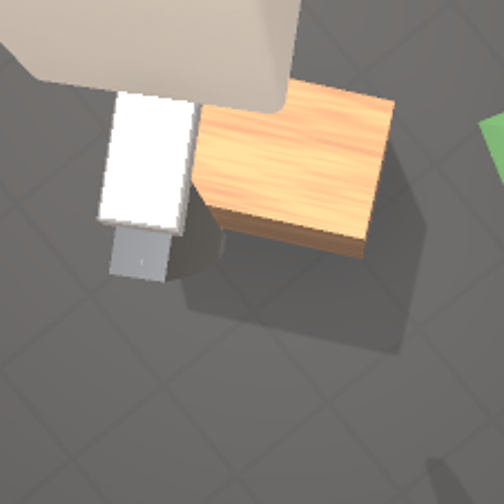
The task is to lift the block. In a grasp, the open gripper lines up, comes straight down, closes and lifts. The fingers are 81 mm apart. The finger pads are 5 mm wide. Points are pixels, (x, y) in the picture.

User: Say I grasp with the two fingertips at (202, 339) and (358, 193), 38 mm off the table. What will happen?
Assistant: A finger hits the block on the way in.
